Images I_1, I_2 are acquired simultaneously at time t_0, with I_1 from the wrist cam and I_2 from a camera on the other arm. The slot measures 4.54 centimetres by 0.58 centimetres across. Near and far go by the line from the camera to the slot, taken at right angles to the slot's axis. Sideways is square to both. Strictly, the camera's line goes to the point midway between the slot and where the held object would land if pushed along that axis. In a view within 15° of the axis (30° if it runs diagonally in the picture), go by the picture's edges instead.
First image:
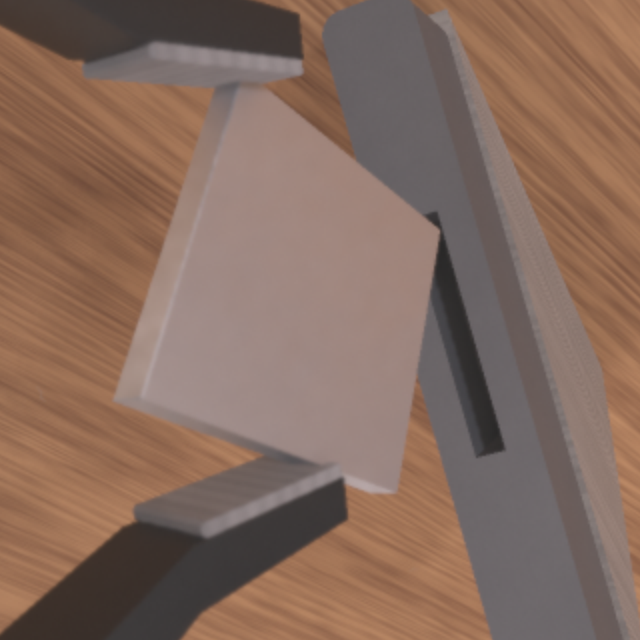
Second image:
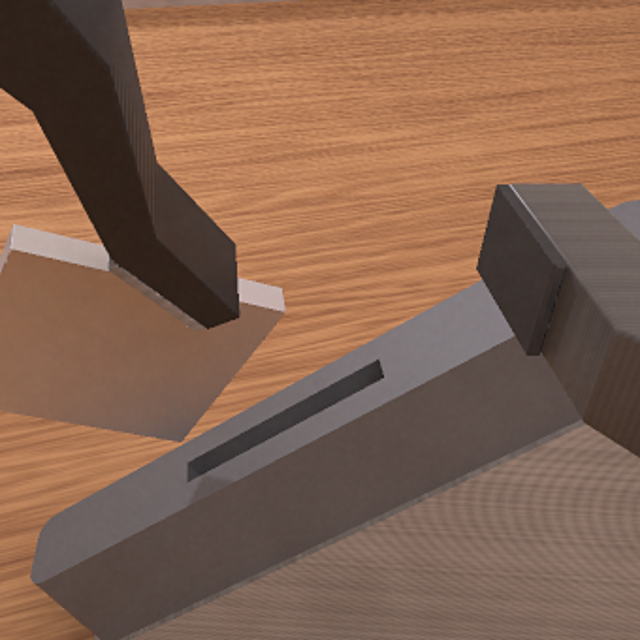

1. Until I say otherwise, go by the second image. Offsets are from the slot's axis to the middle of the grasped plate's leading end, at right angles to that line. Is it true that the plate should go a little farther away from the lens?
Yes
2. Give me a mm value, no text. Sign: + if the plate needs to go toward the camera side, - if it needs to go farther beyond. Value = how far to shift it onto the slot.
-3
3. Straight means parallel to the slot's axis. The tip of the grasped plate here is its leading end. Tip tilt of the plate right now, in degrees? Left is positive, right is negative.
-33.6°
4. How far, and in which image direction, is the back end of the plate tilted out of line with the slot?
33.6° to the left
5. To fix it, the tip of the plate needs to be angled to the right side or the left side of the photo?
It needs to be angled to the left side.
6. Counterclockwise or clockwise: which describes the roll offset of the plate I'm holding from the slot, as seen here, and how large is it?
Clockwise, 12.5°.
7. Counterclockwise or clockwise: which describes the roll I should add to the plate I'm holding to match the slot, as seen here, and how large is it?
Counterclockwise, 12.5°.
